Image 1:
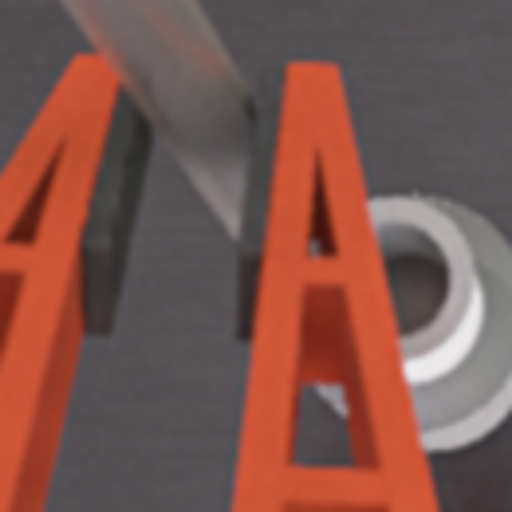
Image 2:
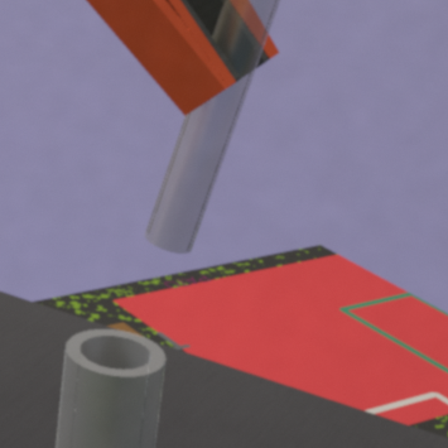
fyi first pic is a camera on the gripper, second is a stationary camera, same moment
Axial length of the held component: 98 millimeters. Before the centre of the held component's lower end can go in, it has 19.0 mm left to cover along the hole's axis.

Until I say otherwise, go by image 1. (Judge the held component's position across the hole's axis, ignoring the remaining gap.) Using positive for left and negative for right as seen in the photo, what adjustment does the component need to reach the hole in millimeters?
-10.4 mm

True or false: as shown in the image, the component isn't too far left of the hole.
False

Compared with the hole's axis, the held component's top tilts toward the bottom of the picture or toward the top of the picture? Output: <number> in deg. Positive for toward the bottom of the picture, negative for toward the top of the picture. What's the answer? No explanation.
-10

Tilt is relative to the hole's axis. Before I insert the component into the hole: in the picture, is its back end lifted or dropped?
Lifted

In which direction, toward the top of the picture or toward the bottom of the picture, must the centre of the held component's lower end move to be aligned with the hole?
Down

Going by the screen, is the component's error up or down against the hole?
The error is up on the screen.

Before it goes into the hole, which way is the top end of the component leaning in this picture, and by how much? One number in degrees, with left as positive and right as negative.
6°

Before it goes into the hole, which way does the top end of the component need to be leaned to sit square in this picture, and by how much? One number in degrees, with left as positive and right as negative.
-6°
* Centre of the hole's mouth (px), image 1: (393,279)
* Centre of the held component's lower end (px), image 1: (280,227)
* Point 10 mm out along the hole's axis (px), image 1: (387,269)
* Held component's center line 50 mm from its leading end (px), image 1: (158,42)
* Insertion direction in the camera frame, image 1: [0.04, 0.30, 0.95]
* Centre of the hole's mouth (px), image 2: (115,352)
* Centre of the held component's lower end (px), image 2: (167,242)
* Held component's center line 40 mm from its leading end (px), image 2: (240,35)
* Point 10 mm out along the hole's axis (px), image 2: (121,301)
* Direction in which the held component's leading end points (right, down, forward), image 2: [-0.25, 0.91, 0.32]
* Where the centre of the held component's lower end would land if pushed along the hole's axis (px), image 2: (156,336)
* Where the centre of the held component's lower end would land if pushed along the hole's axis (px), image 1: (298,249)
